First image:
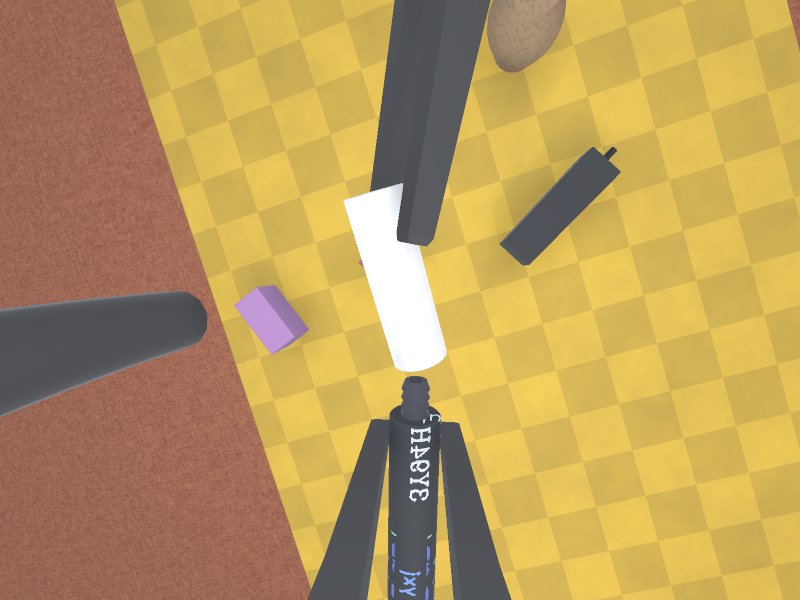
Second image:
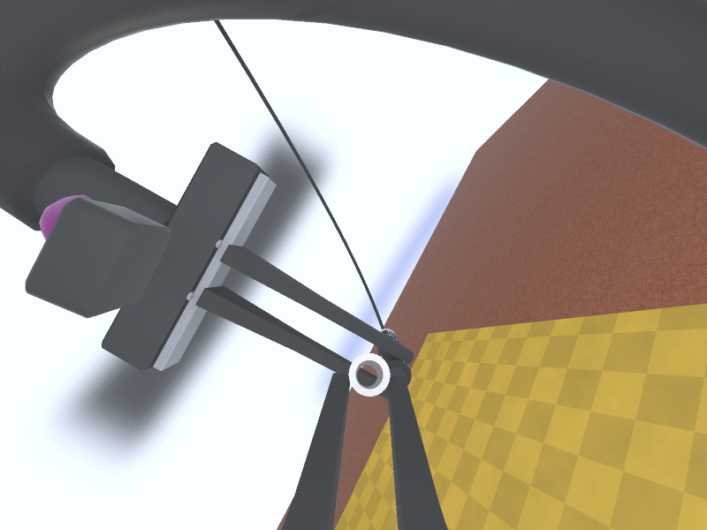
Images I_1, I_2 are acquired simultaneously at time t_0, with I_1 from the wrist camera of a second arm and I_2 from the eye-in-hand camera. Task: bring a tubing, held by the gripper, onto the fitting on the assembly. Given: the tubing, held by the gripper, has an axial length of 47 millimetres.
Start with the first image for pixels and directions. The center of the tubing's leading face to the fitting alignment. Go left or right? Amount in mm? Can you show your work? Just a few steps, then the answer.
Leading end at [420, 358], fitting at [415, 380]
Gap along the axis ≈ 14.2 mm
Pushed straight on, it lands at [419, 405]
Its miss has a component of 4.0 px right
Scale that way ≈ 3.21 px/mm
Offset = 4.0 / 3.21 = 1.2 mm
So: Left, 1.2 mm
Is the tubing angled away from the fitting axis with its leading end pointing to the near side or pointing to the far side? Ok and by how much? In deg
Far side, 8°
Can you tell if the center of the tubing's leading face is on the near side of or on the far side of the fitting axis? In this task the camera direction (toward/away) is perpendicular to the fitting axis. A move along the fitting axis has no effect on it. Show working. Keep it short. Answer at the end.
The first image: leading end at [420, 358], fitting at [415, 380]
The second image: leading end at [367, 375], fitting at [397, 382]
Let g be the gap along the axis, d the offset away from the first image's camera, and s the offset to the right in the first image
s ≈ 1.2 mm
In the first image it looks 6.1 mm out along the axis: 0.92 g + 0.38 d = 6.1
In the second image it looks -13.9 mm across the axis (right is positive): 0.72 d - 0.7 s = -13.9
Solving: g = 14.1 mm, d = -18.1 mm
So: Near side
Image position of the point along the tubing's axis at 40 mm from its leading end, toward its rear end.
[380, 218]
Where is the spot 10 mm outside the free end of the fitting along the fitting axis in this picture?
[416, 351]
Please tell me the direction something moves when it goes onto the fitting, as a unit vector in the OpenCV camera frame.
[-0.01, 0.98, 0.19]
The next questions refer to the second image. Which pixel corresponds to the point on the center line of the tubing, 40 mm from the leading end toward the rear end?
[368, 374]
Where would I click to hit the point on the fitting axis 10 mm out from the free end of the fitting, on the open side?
[399, 389]
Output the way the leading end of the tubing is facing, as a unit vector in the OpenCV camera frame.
[0.02, 0.32, 0.95]
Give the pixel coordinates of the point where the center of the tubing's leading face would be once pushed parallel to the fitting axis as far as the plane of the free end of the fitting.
[367, 367]
